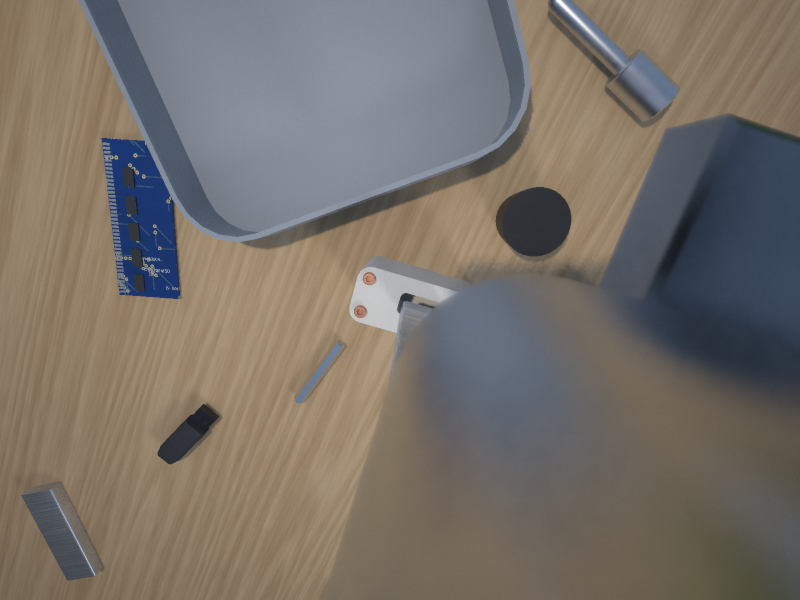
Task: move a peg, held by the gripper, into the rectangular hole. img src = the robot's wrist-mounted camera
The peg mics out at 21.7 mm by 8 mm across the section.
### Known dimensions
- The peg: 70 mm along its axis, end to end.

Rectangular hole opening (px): (424, 309)
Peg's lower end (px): (424, 314)
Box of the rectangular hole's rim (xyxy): [395, 291, 452, 327]
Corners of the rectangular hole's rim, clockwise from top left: (402, 291), (452, 306), (445, 327), (395, 312)
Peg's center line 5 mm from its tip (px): (424, 318)
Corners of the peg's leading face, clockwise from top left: (403, 300), (449, 313), (444, 329), (399, 316)
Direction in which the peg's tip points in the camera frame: [0.04, -0.25, 0.97]
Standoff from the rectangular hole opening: 4 mm
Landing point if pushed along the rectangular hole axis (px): (424, 312)
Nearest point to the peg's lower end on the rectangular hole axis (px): (424, 312)
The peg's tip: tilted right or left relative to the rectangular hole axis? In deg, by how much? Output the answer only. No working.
Right, 0.2°
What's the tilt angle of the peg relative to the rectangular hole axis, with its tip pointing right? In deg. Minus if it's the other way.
0.2
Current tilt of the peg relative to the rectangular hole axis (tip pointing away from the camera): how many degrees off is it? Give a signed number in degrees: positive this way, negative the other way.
-0.1
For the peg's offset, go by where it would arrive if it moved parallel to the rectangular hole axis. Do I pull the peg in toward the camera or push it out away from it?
Pull it in toward the camera, 1 mm.
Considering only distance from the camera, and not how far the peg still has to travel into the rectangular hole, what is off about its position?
It is too far from the camera
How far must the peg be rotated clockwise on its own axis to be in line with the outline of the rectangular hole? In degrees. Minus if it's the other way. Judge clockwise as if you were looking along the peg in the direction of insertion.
0.0
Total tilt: 0.2°
